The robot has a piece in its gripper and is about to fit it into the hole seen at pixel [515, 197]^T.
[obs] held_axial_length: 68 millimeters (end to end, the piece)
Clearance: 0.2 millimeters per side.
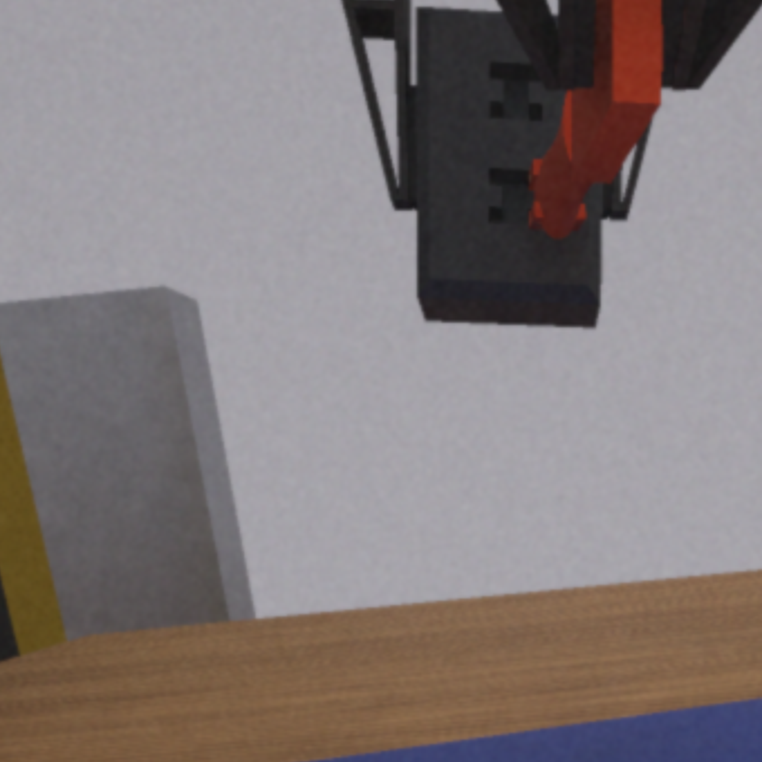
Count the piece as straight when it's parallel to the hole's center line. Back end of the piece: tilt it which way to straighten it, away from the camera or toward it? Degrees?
Away from the camera, 7.4°
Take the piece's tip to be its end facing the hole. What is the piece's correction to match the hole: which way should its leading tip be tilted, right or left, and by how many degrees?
Right, 6.0 degrees
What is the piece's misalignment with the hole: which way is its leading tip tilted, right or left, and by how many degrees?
Left, 6.0 degrees
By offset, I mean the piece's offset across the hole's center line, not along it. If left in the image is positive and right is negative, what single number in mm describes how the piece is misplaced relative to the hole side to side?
-6.1 mm
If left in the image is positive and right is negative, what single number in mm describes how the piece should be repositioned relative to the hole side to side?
+6.1 mm
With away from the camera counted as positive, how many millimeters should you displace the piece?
1.1 mm
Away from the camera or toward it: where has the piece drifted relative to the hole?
Toward it
